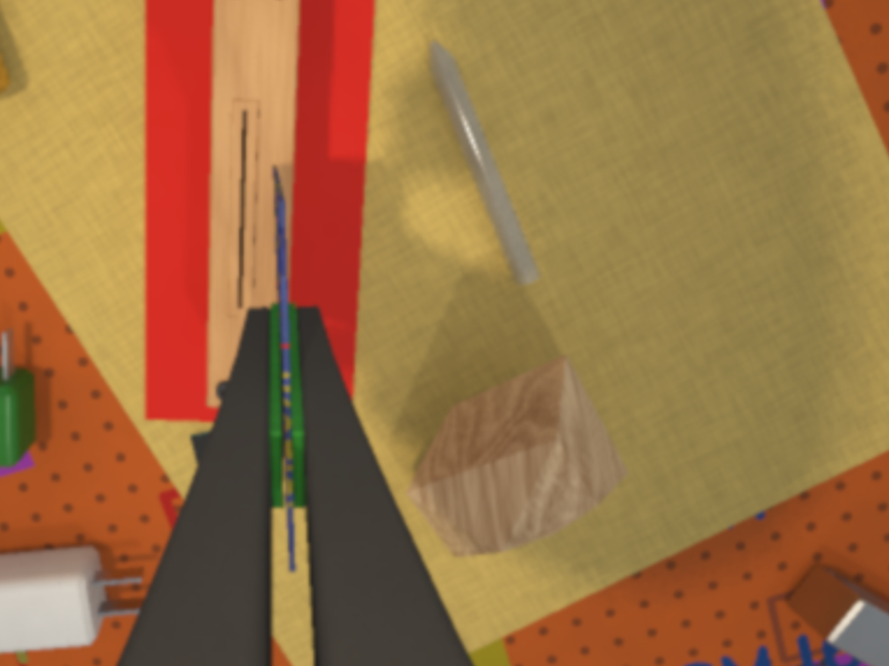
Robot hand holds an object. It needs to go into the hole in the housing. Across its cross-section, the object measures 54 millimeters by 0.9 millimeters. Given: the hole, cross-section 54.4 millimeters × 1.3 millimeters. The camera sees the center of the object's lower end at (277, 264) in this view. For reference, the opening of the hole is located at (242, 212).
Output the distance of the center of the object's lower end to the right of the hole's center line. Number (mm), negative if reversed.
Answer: 9.6
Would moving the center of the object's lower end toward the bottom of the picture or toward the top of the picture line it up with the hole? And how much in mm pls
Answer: up, 13.9 mm
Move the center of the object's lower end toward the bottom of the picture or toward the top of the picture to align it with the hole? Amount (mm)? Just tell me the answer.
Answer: up, 13.9 mm
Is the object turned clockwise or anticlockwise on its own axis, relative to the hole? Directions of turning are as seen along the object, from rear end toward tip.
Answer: anticlockwise
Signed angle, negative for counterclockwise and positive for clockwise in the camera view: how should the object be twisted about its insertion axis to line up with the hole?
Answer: 3.6°
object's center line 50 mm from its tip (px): (281, 319)
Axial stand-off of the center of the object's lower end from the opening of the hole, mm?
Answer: Can't tell exactly when looking along the axis: roughly 0 to 6 mm. A side view would settle it.
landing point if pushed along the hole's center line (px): (277, 262)
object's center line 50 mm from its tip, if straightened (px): (281, 319)
